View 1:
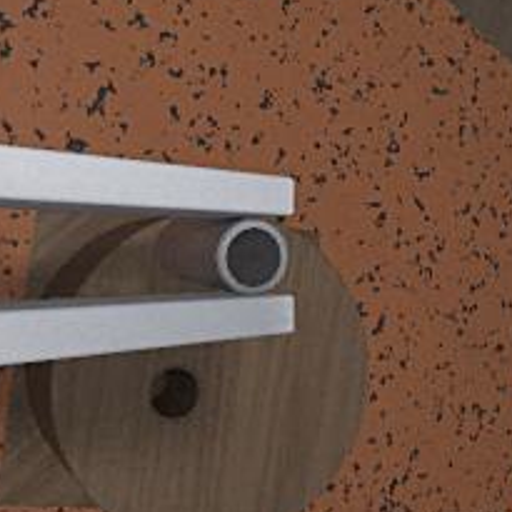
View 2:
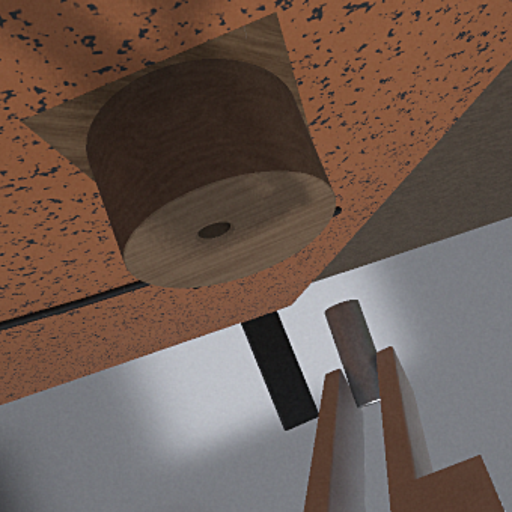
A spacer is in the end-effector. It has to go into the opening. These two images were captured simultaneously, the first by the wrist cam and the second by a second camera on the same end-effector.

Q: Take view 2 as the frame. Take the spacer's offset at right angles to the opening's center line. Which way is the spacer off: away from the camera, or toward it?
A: toward
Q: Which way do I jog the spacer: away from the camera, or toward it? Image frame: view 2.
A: away
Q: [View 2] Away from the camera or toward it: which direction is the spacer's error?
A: Toward the camera.
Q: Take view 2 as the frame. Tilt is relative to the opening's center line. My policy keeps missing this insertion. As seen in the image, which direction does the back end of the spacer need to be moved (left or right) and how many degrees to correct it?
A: Right, 2.7 degrees
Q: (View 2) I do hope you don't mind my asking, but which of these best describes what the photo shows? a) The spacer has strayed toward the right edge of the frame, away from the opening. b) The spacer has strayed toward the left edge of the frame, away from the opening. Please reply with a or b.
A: a
